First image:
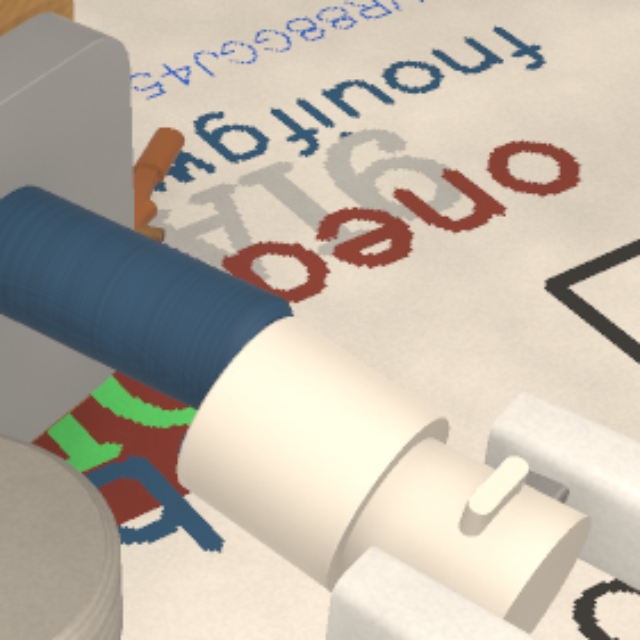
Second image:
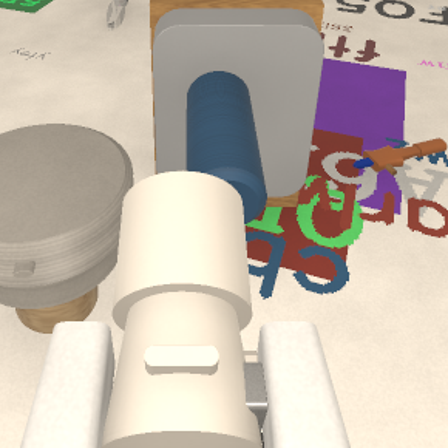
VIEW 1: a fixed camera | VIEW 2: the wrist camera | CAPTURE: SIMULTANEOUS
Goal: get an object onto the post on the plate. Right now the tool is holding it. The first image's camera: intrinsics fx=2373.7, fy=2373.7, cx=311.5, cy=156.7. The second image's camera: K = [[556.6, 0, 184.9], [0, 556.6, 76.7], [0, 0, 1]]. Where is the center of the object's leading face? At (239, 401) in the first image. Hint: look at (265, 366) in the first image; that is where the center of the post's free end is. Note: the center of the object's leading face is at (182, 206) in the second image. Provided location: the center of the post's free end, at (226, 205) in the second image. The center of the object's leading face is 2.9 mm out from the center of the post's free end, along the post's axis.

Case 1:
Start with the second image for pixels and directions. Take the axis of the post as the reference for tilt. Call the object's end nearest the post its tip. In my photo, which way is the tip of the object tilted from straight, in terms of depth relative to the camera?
Toward the camera

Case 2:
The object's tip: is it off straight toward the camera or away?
Toward, by 13°.

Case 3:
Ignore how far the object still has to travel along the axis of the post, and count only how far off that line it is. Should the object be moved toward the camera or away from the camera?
away from the camera
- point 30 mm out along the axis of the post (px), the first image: (455, 456)
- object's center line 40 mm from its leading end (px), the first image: (492, 577)
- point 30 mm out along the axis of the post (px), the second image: (236, 323)
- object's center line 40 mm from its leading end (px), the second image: (181, 412)
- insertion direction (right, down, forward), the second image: [0.01, -0.50, 0.86]
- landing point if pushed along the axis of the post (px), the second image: (182, 197)
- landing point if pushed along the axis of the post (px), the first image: (221, 392)

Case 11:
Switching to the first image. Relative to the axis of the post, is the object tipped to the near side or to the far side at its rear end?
far side

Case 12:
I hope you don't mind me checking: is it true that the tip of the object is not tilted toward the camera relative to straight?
No
